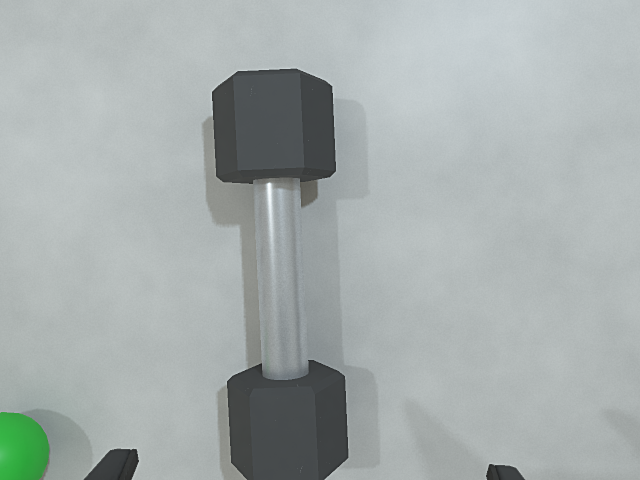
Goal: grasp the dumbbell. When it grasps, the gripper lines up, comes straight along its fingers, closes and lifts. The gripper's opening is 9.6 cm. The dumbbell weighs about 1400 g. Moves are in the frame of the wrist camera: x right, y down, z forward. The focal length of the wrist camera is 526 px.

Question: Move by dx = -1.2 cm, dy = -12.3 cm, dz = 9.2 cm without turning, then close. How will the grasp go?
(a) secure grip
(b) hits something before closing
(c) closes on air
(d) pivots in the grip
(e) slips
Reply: c
